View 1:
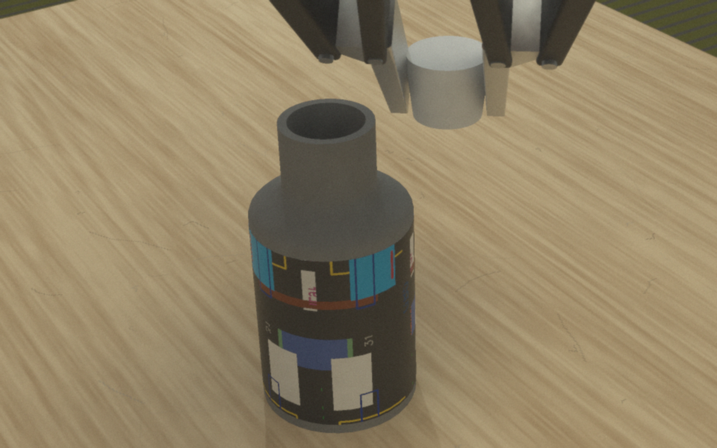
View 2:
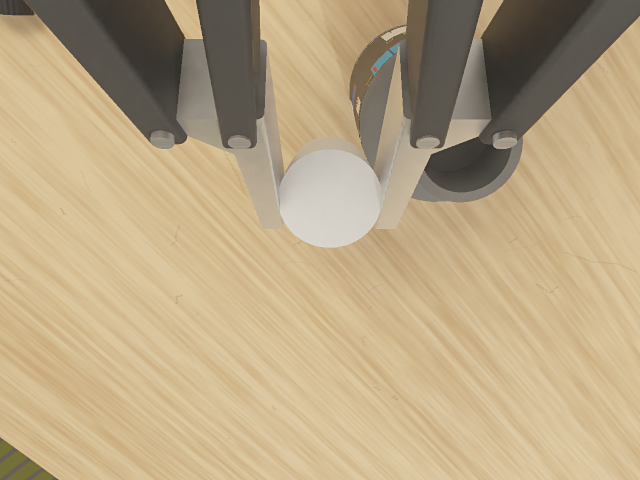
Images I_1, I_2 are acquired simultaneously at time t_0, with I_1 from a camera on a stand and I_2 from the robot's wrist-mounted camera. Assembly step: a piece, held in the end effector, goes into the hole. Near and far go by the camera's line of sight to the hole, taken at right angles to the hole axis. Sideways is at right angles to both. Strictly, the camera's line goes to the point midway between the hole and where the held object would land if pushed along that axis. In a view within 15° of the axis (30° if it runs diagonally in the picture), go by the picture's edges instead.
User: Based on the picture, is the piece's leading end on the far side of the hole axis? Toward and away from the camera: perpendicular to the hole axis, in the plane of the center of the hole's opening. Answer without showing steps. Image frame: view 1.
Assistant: yes
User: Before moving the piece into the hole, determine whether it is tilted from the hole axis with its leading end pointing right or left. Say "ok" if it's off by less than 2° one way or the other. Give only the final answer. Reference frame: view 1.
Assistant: ok
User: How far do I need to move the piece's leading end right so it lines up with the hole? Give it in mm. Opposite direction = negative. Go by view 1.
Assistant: -41
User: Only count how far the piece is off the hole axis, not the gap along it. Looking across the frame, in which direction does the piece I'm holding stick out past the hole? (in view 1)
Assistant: To the right.
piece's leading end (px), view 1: [447, 113]
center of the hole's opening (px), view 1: [326, 120]
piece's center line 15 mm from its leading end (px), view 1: [447, 73]
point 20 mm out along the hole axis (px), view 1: [323, 66]
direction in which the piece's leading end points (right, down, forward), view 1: [0.03, 0.85, 0.53]
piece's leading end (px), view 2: [328, 175]
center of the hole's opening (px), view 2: [465, 149]
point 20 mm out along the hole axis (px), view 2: [483, 168]
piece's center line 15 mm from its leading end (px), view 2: [329, 191]
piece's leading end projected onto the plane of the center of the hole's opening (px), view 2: [328, 175]
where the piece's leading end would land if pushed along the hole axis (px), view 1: [447, 113]
